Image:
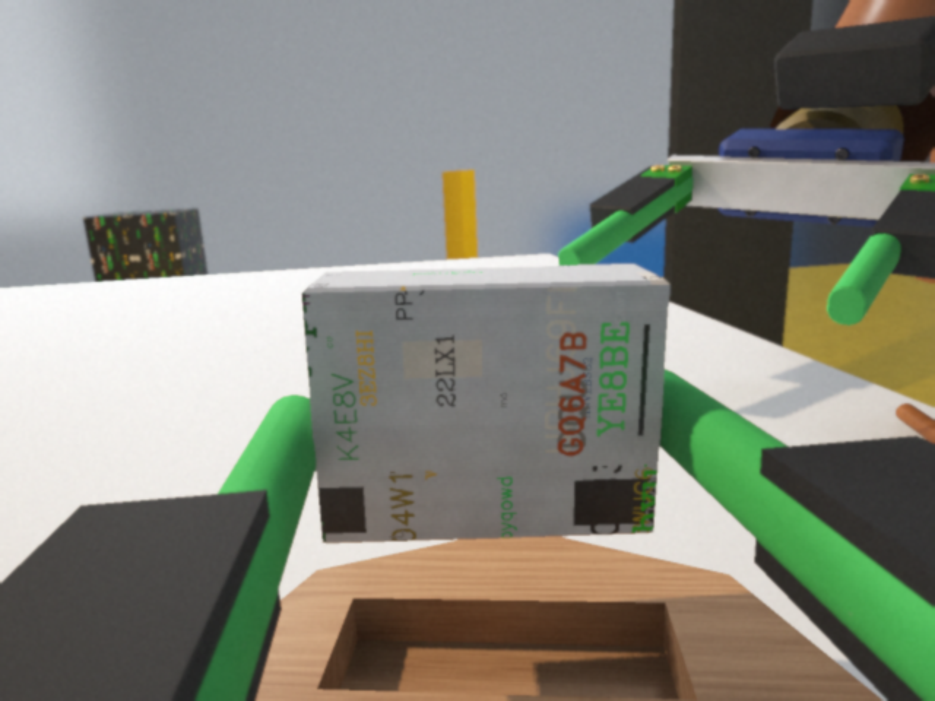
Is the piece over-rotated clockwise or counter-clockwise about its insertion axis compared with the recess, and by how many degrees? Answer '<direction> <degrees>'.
counter-clockwise 6

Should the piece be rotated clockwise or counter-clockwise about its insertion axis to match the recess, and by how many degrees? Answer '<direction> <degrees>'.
clockwise 6

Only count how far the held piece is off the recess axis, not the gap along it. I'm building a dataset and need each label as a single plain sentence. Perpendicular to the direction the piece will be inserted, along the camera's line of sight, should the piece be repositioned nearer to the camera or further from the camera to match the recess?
It should be repositioned nearer to the camera.

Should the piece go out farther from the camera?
No

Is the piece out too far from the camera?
Yes

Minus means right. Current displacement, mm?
2 mm

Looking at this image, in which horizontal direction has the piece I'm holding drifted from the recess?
To the left.

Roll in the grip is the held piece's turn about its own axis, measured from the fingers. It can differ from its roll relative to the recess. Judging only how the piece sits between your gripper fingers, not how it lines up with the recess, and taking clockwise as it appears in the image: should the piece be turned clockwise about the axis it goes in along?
No

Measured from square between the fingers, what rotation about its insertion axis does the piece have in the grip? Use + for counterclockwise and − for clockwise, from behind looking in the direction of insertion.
-4°

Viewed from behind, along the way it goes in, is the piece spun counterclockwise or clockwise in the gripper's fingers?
clockwise
